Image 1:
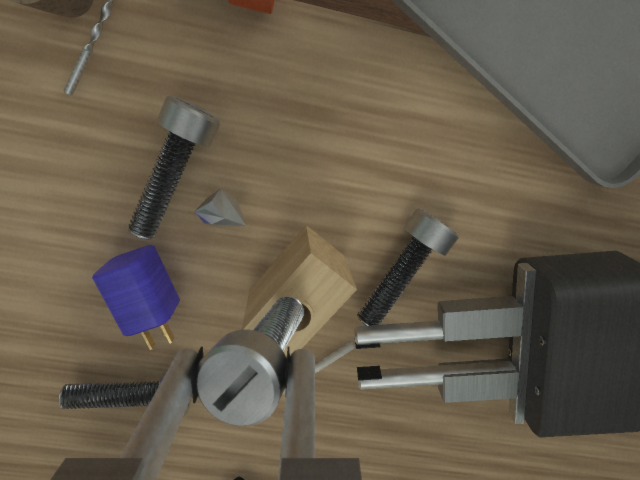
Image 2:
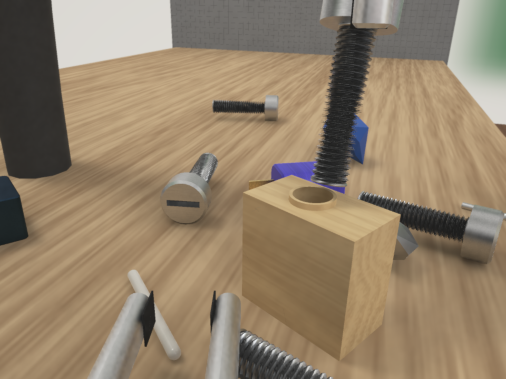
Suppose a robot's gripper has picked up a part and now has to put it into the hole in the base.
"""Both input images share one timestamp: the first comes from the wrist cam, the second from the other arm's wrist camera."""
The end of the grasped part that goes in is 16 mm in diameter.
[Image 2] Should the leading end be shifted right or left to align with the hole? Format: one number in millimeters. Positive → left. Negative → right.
6.1

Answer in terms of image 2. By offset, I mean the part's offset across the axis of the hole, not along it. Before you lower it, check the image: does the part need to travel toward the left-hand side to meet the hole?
Yes

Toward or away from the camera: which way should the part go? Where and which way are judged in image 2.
Toward the camera

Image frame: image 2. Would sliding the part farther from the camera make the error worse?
Yes

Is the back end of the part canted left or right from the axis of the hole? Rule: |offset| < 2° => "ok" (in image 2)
Right

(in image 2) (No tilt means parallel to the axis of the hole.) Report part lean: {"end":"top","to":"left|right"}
{"end":"top","to":"right"}

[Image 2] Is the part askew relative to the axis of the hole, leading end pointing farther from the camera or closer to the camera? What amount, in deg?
14.4° closer

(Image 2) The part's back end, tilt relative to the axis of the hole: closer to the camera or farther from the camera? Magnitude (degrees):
14.4° farther
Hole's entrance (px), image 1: (294, 317)
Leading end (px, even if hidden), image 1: (289, 310)
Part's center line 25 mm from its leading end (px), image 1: (276, 328)
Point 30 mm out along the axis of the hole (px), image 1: (296, 347)
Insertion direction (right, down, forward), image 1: [-0.07, -0.31, 0.95]
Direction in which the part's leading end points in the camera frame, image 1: [0.18, -0.19, 0.96]
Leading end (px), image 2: (328, 183)
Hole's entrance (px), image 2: (312, 194)
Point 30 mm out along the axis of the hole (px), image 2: (318, 124)
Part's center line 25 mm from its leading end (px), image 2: (339, 123)
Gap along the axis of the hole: 4.3 mm
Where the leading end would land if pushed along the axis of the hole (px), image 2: (327, 192)
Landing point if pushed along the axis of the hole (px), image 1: (289, 306)
